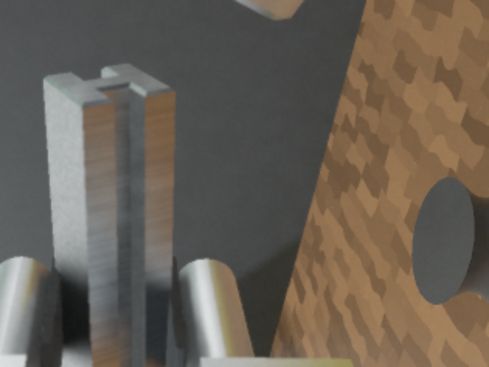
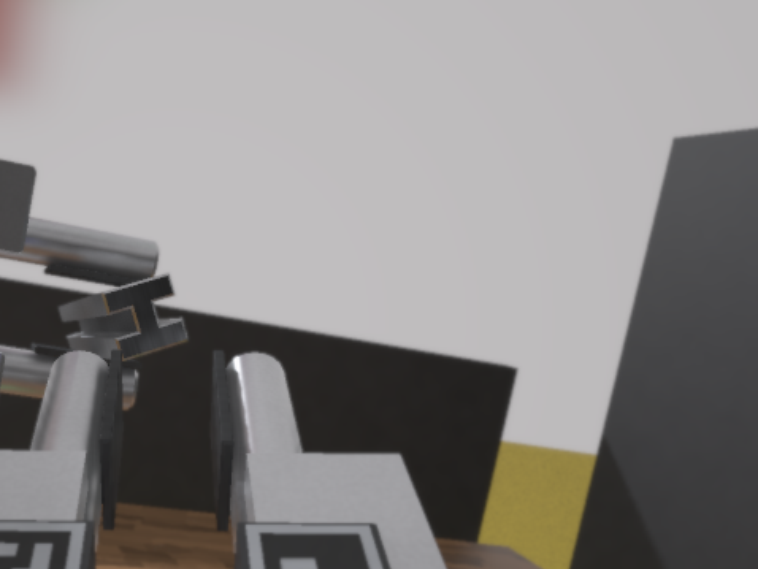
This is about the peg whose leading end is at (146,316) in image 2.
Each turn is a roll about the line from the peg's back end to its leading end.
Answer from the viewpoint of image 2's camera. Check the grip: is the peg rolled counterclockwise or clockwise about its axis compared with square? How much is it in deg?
counterclockwise, 25.9 deg

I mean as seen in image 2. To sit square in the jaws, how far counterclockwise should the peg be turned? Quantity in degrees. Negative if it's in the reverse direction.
-25.9

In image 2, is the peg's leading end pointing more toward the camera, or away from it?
toward

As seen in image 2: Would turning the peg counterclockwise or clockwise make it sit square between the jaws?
clockwise
